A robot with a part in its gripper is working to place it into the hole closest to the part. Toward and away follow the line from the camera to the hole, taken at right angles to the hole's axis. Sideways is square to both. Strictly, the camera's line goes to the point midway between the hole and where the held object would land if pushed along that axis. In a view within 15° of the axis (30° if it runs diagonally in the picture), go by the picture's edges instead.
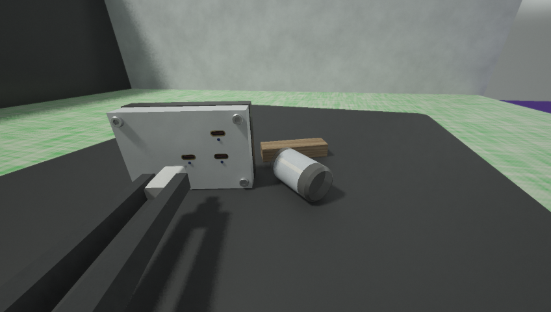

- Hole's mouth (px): (188, 157)
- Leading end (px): (180, 166)
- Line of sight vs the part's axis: 35.7°
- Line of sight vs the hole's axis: 32.7°
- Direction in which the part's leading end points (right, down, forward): [-0.02, -0.44, 0.90]
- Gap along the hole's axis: 12.3 mm
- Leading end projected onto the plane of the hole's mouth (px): (187, 157)
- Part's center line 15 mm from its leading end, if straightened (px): (169, 178)
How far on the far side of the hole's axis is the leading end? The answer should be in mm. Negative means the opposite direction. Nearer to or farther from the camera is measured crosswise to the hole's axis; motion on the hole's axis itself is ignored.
0.9
